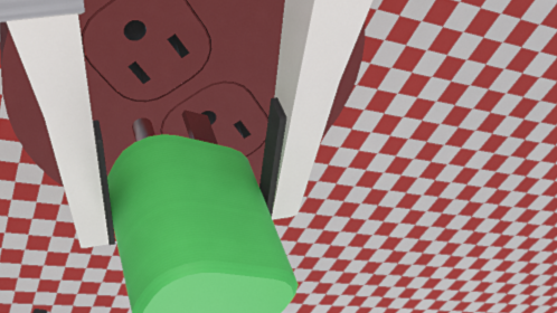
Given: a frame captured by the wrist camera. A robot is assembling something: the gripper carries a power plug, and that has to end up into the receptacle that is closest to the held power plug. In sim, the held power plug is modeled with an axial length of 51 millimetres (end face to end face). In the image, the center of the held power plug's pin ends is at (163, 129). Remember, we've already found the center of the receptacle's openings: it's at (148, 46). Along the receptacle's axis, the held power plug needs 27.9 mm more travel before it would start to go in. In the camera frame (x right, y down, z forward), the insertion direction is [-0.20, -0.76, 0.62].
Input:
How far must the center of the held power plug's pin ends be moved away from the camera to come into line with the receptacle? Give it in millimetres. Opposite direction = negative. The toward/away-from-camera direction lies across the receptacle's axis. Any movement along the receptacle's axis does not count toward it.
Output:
-4.5
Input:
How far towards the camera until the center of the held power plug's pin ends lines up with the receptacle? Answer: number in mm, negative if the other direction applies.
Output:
4.5
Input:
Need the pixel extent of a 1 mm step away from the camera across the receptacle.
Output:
3.4
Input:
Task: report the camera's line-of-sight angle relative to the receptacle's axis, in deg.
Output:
33°
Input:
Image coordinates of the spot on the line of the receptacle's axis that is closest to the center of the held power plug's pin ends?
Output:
(167, 112)
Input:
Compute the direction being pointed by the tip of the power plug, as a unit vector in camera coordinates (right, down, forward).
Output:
[-0.22, -0.78, 0.58]
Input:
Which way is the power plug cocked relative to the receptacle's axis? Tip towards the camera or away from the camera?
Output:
Towards
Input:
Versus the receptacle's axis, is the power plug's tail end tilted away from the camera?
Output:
Yes
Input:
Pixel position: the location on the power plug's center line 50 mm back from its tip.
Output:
(216, 301)
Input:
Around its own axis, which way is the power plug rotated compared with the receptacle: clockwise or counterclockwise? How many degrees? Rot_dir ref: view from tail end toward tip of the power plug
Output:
Counterclockwise, 31°
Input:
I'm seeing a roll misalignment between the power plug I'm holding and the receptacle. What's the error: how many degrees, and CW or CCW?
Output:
31° CCW
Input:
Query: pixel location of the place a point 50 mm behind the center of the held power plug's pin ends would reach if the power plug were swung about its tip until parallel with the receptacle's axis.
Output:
(210, 296)
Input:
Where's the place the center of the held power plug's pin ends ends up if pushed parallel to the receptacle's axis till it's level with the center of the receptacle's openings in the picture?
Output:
(145, 62)
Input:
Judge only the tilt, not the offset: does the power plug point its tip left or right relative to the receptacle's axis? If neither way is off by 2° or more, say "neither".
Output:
neither
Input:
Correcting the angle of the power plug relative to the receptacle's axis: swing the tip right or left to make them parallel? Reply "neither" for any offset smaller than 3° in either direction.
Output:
neither
